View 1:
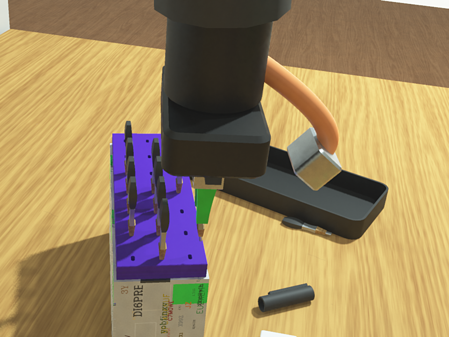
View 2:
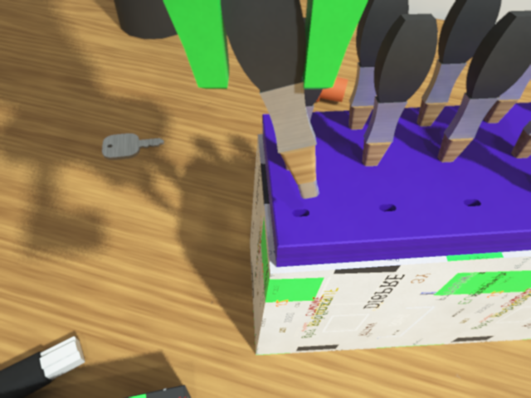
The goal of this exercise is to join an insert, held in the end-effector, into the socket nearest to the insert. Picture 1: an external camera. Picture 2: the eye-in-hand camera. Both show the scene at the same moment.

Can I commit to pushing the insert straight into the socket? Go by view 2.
Not yet. Tilt the insert's rear end 16° right and 2° towards the camera, pivoting on its leading end. Twist it 4° counterclockwise, as seen from its rear end. Shift the insert 1.8 mm left and 6.2 mm away from the camera. Then guide it straight in.
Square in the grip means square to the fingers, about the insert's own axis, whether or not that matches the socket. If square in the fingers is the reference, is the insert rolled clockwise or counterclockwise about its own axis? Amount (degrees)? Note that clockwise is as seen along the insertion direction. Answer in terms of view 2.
1° clockwise
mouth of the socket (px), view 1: (190, 256)
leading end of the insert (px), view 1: (200, 238)
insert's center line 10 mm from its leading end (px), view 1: (200, 230)
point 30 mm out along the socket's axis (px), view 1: (193, 223)
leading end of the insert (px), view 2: (310, 194)
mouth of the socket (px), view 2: (300, 212)
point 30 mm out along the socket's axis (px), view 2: (311, 137)
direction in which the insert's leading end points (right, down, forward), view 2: [0.27, 0.68, 0.68]
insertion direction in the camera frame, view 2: [0.00, 0.64, 0.77]
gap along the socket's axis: 16.1 mm
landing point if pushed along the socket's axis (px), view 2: (304, 229)
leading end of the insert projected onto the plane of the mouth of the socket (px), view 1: (198, 256)
